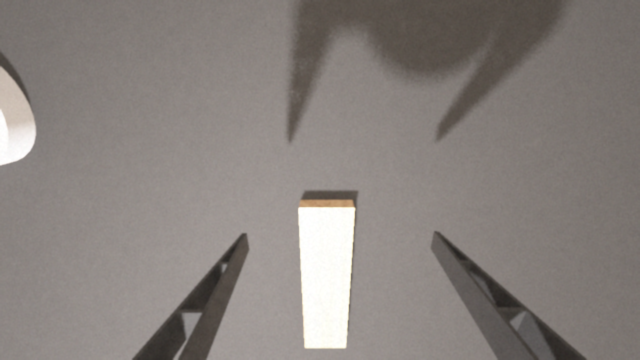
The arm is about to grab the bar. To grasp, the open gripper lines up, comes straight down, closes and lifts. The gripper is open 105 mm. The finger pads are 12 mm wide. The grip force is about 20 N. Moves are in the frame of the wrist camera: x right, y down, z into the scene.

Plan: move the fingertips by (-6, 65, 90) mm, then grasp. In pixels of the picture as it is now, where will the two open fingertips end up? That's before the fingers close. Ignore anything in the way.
(270, 285) and (380, 284)

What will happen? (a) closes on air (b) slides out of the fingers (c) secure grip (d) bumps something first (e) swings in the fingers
c

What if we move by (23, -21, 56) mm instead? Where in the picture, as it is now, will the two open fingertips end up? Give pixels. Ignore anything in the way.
(297, 197) and (426, 196)

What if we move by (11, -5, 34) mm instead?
(278, 222) and (425, 220)

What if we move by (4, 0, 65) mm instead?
(275, 221) and (399, 220)

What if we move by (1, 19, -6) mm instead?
(247, 278) and (440, 277)

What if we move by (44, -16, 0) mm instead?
(325, 213) and (509, 211)

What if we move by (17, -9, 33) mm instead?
(285, 217) and (433, 215)

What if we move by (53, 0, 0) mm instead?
(341, 241) and (525, 239)

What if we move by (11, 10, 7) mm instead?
(269, 255) and (444, 254)
